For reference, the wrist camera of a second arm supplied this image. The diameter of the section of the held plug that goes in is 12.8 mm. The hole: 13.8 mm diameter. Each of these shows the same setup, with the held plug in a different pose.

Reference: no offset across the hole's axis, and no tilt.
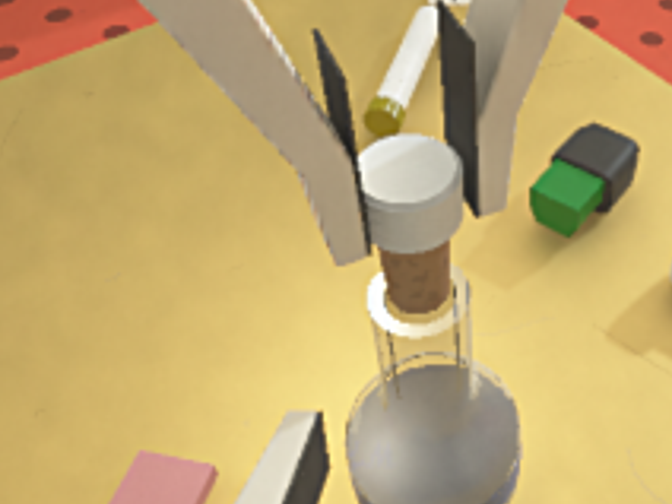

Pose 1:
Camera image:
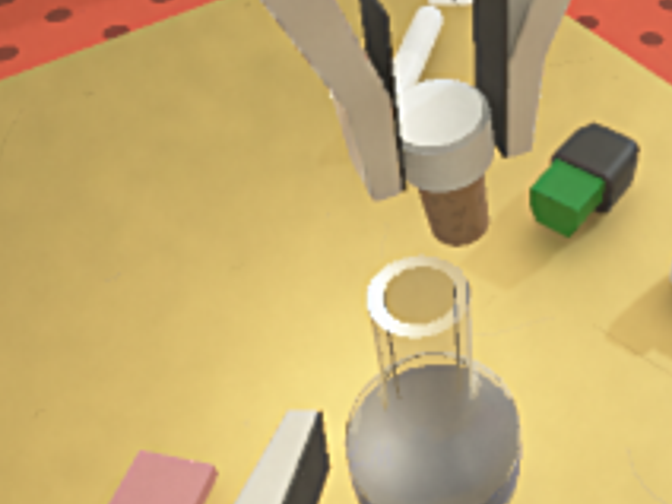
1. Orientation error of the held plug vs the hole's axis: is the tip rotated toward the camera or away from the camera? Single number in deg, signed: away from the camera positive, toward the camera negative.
4.4
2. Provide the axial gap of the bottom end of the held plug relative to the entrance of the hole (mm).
2.7

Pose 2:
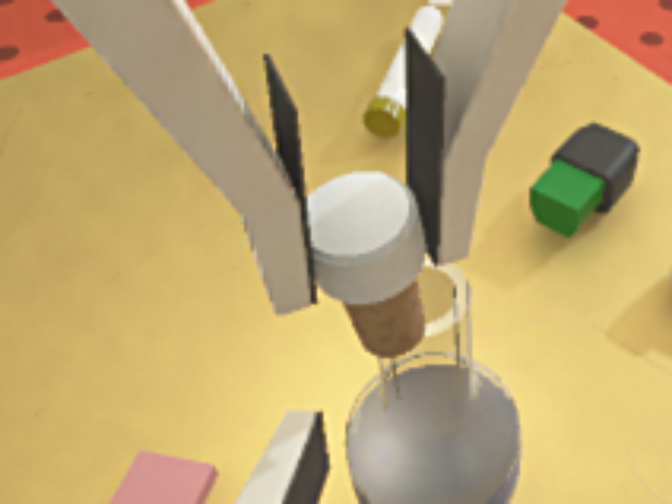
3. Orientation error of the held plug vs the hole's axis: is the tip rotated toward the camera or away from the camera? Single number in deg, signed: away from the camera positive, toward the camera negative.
2.0
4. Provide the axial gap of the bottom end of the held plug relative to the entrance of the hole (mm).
5.4

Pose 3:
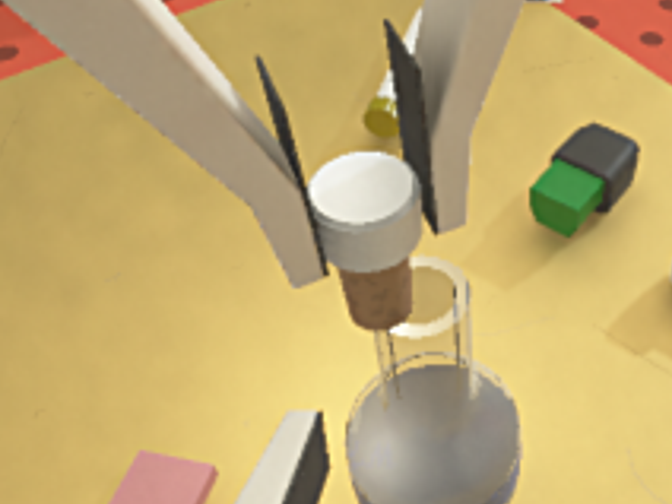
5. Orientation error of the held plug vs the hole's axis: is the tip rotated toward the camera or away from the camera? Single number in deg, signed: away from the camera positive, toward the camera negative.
0.0
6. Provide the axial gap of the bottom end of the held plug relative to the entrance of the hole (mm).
0.2

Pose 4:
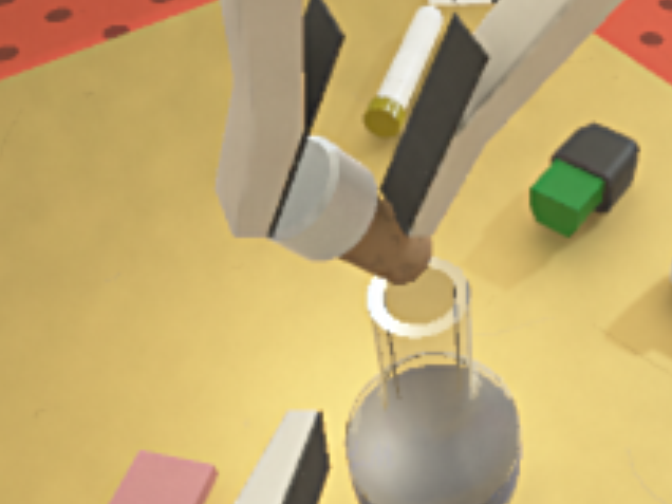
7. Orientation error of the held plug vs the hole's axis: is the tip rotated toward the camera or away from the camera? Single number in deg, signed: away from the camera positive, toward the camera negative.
11.0
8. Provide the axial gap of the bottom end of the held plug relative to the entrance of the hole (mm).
7.2

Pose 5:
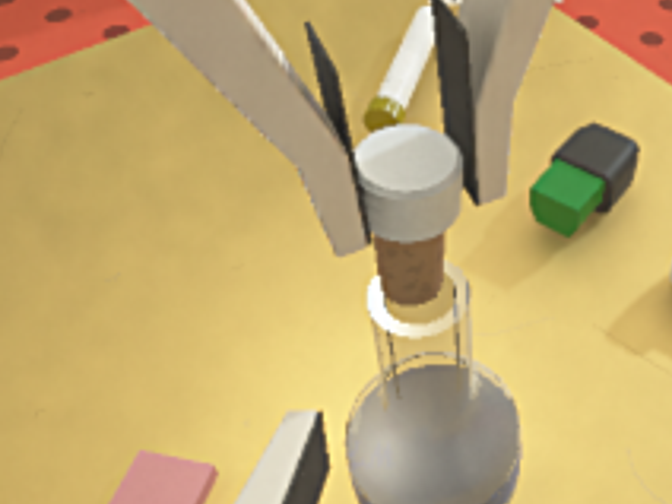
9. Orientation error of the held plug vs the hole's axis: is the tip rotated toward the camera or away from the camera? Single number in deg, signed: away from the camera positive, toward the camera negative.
-0.9
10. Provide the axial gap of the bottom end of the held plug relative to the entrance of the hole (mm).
2.2

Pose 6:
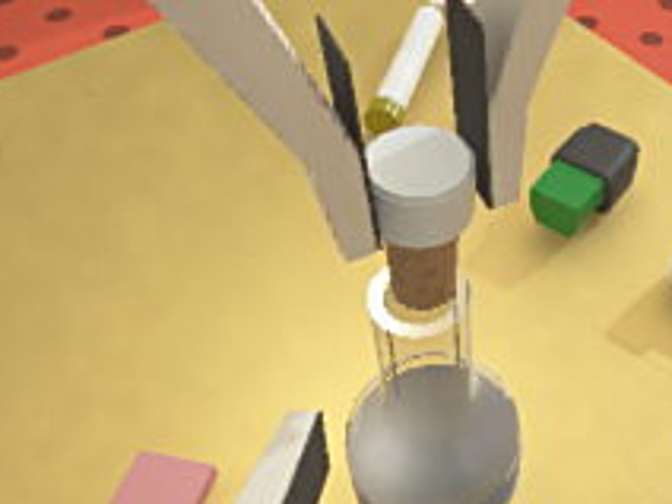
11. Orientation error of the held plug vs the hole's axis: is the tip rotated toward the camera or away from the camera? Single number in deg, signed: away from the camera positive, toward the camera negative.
0.8
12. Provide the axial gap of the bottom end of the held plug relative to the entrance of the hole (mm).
5.8

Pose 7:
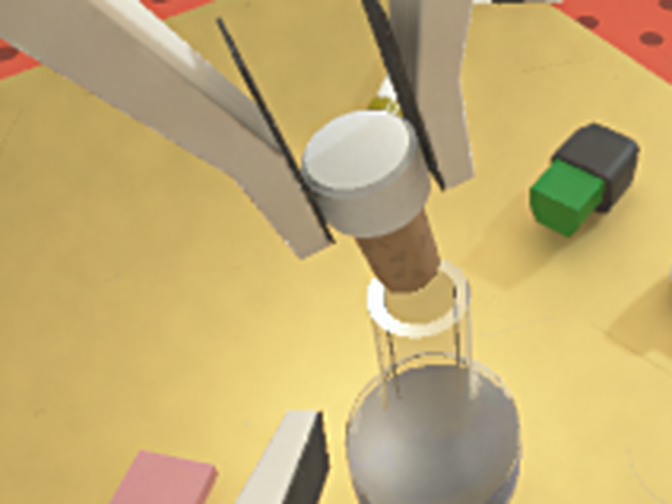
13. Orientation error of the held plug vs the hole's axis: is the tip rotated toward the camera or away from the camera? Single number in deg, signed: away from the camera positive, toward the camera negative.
2.9
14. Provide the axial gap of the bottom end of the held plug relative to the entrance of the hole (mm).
9.9
